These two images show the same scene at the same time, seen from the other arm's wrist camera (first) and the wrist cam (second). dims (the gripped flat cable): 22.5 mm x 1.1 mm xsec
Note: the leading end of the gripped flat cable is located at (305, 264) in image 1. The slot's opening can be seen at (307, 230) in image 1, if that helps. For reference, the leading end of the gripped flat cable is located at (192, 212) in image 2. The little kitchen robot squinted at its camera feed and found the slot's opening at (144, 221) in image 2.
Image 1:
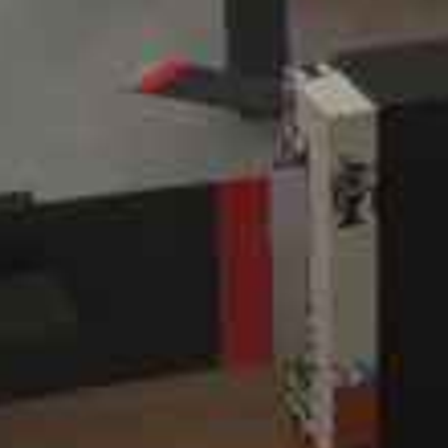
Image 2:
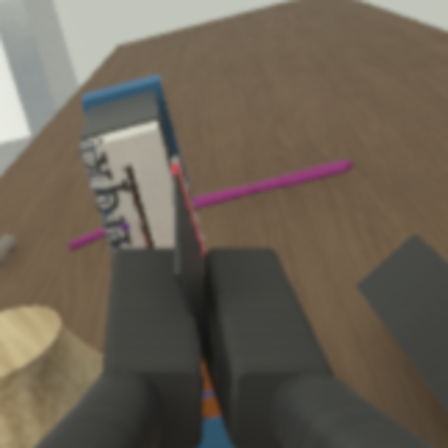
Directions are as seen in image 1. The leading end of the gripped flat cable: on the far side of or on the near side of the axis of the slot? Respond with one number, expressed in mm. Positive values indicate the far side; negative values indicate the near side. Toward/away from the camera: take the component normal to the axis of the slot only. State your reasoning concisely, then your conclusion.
Image 1: tip at (305, 264), slot at (307, 230)
Image 2: tip at (192, 212), slot at (144, 221)
Let g be the gap along the axis, d the offset away from image 1's camera, and s the offset downward in image 1
s ≈ 3.8 mm
In image 1 it looks 0.9 mm out along the axis: 0.95 g + 0.3 d = 0.9
In image 2 it looks 9.0 mm across the axis (right is positive): -0.74 d + 0.68 s = 9.0
Solving: g = 3.7 mm, d = -8.7 mm
Answer: -8.7
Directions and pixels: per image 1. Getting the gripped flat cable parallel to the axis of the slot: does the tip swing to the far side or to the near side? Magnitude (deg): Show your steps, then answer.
If it were straight, the gripped flat cable would be seen about 73° from end-on
It's seen about 75° from end-on
Its rear end leans 75 - 73 = 2° to the far side, so its tip points to the near side
Answer: 2° to the far side
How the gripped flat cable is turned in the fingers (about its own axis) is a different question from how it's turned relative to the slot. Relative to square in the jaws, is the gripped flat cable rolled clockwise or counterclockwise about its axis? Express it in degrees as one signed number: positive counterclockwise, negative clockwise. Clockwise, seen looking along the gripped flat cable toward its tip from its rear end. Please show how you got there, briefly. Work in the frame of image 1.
Across its tip, its midline runs from (304, 170) to (307, 354)
Square in the fingers, that would run from (313, 186) to (298, 337)
So it's rolled about 18° counterclockwise
Answer: 18
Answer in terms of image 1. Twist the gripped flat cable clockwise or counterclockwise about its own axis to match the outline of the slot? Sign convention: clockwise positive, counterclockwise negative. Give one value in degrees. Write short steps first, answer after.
Across its tip, its midline runs from (304, 170) to (307, 354)
Matched to the slot, that would run from (305, 172) to (306, 352)
So it's rolled about 2° counterclockwise
Answer: 2
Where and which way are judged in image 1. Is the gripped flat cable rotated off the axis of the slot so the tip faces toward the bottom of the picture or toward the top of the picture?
Down
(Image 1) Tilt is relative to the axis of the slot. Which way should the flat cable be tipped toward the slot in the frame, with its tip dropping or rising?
rising
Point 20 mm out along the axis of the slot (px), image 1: (140, 259)
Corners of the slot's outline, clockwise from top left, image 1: (304, 136), (308, 141), (311, 320), (307, 314)
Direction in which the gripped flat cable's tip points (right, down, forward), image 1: [0.93, -0.10, 0.35]
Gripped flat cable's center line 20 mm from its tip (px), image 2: (196, 260)
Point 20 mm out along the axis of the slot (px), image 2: (145, 269)
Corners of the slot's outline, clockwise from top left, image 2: (124, 167), (132, 165), (163, 274), (155, 276)
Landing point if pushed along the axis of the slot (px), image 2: (190, 205)
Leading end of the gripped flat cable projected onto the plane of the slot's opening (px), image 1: (336, 258)
